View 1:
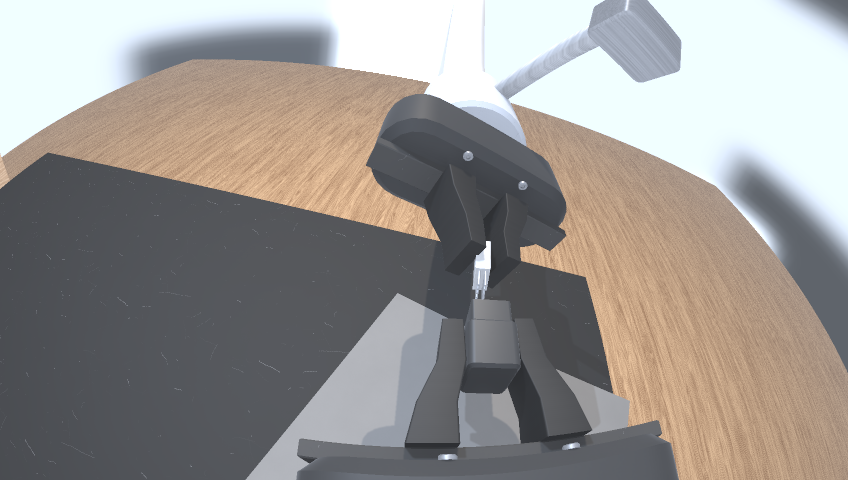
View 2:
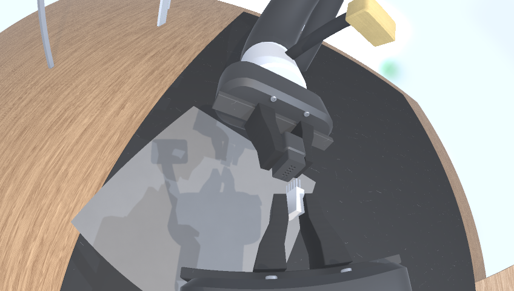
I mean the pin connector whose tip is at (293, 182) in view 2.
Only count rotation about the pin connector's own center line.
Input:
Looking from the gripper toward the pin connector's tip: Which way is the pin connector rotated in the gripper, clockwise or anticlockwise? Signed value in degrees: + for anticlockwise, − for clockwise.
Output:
-29
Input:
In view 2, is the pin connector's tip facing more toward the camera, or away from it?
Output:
Away
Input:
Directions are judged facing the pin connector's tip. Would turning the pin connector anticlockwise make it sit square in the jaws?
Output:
No
